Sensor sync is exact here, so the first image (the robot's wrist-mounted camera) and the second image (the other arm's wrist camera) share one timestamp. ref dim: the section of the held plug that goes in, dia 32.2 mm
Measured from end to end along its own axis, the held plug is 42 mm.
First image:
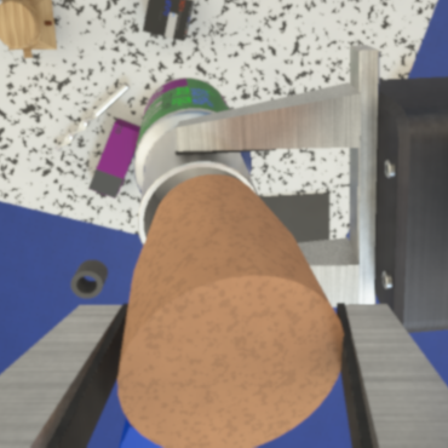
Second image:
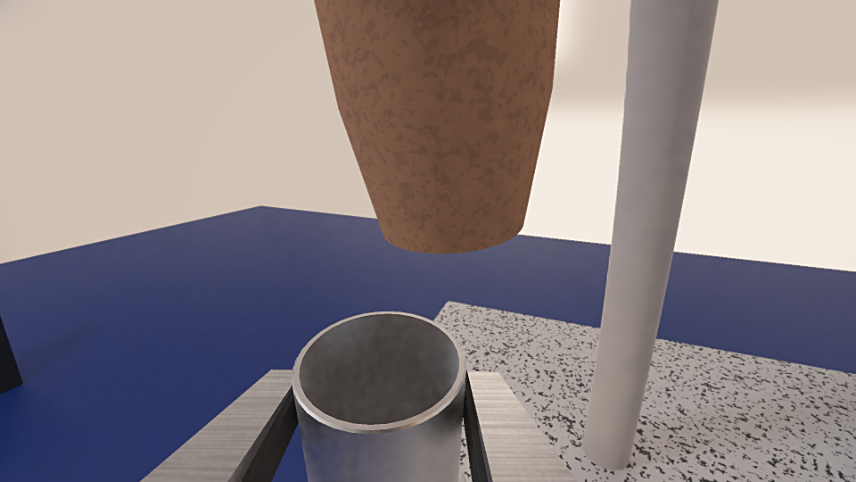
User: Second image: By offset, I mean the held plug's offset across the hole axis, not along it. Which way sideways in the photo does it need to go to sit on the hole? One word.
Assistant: left

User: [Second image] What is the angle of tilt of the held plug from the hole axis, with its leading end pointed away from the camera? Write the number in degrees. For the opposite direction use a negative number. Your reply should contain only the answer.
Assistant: 1

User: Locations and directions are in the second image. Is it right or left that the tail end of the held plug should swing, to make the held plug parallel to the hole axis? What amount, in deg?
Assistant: Right, 6°

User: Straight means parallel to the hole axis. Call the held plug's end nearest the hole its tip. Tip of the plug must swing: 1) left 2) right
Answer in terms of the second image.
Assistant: 1

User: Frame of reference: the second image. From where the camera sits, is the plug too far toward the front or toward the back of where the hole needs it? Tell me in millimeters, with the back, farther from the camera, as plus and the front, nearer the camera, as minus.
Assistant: -1.3 mm

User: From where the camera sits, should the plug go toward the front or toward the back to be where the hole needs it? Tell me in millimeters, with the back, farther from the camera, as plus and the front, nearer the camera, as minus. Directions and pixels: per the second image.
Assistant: +1.3 mm
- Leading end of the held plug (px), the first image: (210, 223)
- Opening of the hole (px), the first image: (202, 220)
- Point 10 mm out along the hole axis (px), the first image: (204, 236)
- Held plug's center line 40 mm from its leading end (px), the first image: (235, 361)
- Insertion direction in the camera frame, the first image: [-0.23, -0.24, 0.94]
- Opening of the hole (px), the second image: (381, 358)
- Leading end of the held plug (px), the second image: (451, 223)
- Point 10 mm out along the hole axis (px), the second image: (379, 318)
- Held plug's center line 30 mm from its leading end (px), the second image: (438, 30)
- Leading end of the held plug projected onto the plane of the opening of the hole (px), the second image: (445, 361)
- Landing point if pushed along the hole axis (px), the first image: (201, 176)
